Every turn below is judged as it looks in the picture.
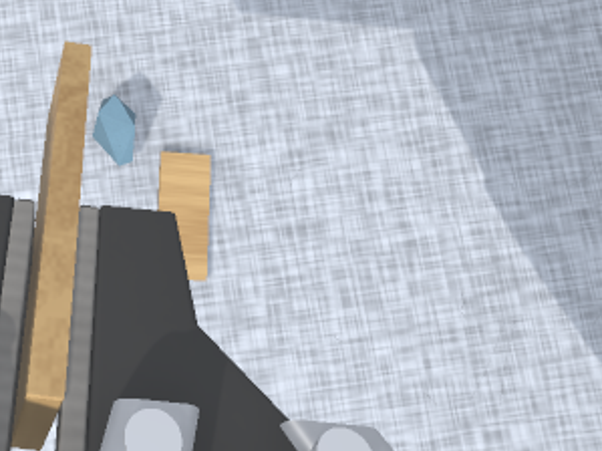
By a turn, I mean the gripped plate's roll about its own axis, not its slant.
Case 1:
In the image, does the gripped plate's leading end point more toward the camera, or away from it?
Away
